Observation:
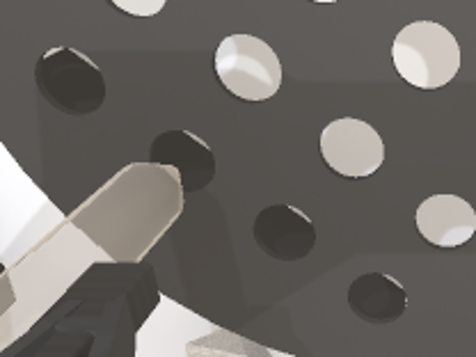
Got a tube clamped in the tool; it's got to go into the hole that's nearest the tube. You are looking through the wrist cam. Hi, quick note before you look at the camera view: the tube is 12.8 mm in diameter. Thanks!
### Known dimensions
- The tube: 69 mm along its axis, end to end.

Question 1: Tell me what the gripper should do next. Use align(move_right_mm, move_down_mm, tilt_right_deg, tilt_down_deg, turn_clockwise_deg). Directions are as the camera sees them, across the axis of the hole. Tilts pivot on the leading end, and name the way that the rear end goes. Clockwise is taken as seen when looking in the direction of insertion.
align(0.0, 0.0, 0, 0, 0)
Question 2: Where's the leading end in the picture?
[171, 172]
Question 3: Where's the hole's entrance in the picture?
[182, 161]
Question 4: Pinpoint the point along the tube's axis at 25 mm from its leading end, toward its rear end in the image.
[119, 224]
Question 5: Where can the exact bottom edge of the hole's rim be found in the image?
[189, 191]
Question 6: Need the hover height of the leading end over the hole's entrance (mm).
6 mm
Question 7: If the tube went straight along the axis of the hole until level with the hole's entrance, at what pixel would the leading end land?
[182, 161]
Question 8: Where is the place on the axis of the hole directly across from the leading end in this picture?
[171, 172]
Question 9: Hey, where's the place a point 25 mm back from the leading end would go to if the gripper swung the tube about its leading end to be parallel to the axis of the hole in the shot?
[119, 224]
